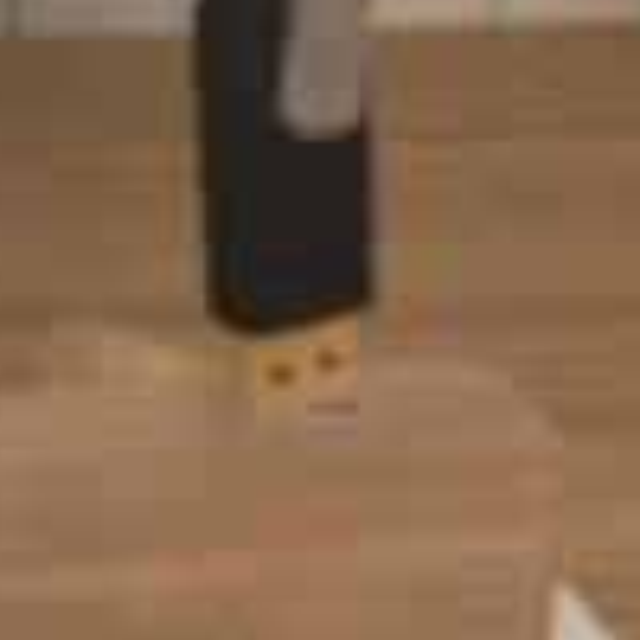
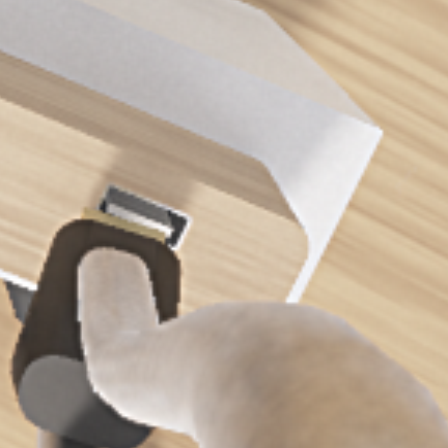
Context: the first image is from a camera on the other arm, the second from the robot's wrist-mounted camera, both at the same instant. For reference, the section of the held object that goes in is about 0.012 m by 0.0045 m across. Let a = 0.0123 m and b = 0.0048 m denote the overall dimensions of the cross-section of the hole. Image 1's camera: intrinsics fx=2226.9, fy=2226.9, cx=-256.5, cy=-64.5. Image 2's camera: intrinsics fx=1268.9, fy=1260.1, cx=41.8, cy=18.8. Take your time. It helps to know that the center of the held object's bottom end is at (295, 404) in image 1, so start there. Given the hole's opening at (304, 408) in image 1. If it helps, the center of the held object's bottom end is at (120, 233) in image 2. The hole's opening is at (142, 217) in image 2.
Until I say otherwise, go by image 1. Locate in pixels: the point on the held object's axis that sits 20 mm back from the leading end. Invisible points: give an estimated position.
(288, 236)

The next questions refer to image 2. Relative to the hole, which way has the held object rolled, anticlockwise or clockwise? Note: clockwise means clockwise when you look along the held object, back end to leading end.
anticlockwise

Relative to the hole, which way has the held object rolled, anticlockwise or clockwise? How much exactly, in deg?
8° anticlockwise

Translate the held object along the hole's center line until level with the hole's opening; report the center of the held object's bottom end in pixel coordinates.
(119, 227)

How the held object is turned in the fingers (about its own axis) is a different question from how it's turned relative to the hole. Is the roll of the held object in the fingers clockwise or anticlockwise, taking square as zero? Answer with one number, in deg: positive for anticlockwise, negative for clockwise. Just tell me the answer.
0

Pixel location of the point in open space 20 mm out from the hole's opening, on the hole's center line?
(155, 269)

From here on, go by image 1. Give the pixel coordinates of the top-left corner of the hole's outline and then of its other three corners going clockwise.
(241, 401), (351, 392), (369, 415), (257, 424)

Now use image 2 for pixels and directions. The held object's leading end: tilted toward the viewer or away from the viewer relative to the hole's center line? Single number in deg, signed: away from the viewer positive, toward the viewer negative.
2

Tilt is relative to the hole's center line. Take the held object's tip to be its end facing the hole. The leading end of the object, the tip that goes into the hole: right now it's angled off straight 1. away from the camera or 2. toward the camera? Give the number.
1

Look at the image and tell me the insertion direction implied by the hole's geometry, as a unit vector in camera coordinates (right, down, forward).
[0.00, -0.18, 0.98]

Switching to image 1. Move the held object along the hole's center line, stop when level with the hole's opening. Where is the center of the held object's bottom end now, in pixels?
(293, 423)

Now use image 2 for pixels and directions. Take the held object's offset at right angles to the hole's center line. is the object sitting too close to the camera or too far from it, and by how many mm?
too far from the camera, 1 mm

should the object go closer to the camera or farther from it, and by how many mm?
closer to the camera, 1 mm

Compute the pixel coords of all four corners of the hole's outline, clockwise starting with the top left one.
(109, 185), (189, 218), (175, 248), (95, 215)

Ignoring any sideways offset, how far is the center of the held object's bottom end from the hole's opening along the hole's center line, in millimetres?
2 mm

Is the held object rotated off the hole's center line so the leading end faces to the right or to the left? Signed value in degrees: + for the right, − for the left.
7

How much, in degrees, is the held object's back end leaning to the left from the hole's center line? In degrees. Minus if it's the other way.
7

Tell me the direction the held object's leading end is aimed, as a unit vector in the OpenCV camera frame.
[0.13, -0.17, 0.98]

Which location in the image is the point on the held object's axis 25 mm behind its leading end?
(106, 303)

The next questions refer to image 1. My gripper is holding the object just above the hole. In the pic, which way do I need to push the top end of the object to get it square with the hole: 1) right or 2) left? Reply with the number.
1

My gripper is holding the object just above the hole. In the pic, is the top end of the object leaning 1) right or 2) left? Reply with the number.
2
